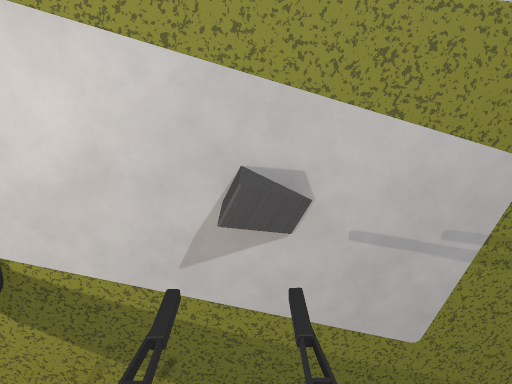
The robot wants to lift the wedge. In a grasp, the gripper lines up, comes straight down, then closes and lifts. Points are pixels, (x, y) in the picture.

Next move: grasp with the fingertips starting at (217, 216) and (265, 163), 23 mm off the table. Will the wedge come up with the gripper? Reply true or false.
true
